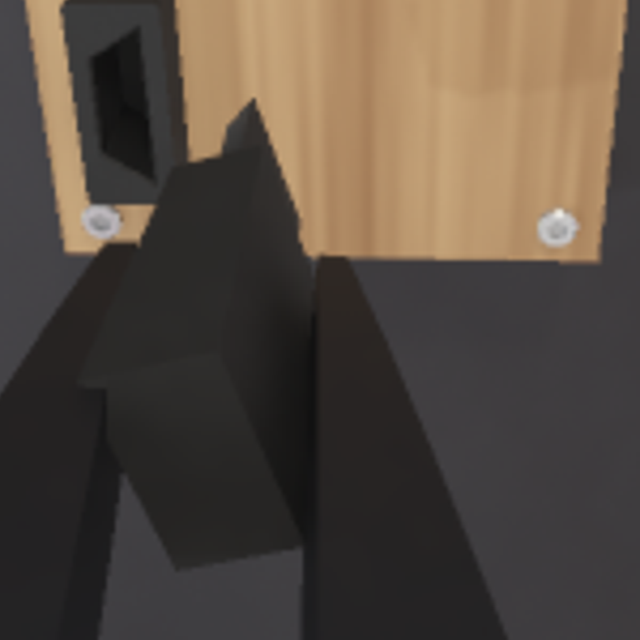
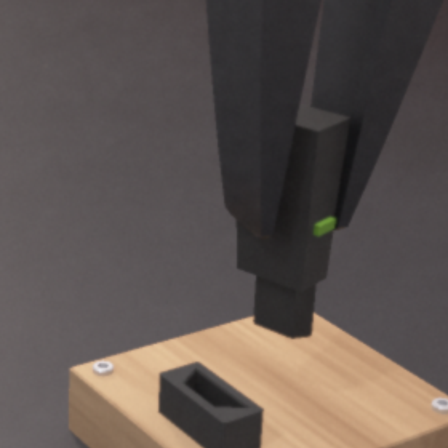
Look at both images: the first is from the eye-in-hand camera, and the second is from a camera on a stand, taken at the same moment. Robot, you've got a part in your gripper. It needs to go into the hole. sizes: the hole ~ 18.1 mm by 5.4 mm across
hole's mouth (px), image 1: (121, 109)
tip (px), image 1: (261, 163)
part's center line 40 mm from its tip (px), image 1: (208, 407)
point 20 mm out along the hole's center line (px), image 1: (84, 203)
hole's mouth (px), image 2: (210, 391)
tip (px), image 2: (277, 328)
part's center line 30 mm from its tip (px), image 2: (286, 195)
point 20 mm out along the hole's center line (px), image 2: (215, 303)
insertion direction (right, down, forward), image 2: [-0.04, 0.91, 0.41]
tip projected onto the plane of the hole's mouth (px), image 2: (274, 372)
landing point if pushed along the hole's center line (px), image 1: (271, 116)

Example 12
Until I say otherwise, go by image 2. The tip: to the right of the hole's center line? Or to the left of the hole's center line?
right

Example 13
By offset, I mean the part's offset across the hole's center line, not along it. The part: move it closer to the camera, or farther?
Closer

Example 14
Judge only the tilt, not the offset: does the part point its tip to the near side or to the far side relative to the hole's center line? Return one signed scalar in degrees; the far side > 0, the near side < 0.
0

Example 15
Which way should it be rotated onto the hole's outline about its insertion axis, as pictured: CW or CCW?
CW

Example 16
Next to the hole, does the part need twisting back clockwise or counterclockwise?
clockwise
